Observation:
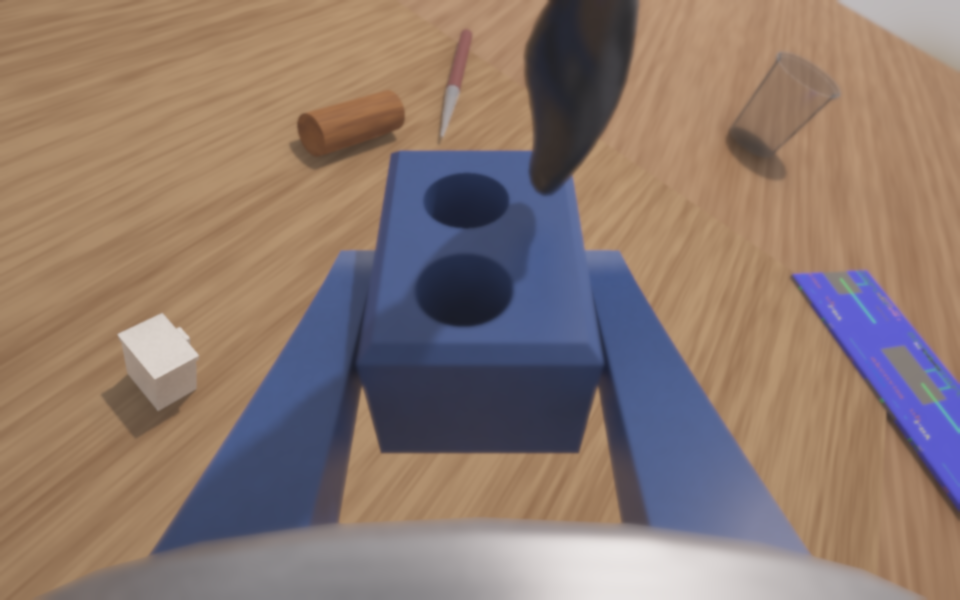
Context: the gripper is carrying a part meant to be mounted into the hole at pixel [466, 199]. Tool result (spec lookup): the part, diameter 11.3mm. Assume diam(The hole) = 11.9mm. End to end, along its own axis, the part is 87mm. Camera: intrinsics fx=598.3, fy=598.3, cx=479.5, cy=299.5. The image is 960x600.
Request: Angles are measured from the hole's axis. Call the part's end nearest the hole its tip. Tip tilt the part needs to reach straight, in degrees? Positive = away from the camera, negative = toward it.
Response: -5.9°

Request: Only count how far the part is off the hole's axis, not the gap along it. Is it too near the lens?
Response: Yes

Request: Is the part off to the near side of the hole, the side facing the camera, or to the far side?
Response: near

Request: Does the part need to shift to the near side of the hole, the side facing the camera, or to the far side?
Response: far

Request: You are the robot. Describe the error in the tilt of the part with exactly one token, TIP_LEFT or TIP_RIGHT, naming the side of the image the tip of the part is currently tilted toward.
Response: TIP_LEFT

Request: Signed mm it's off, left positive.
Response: -10.7 mm
